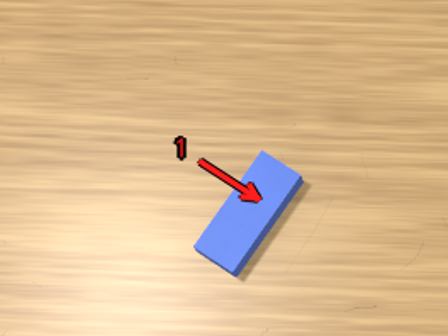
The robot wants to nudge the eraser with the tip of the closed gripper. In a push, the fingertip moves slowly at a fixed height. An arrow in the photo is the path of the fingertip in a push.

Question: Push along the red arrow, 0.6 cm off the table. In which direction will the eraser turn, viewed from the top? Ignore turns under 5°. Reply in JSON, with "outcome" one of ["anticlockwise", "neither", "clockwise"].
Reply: {"outcome": "clockwise"}
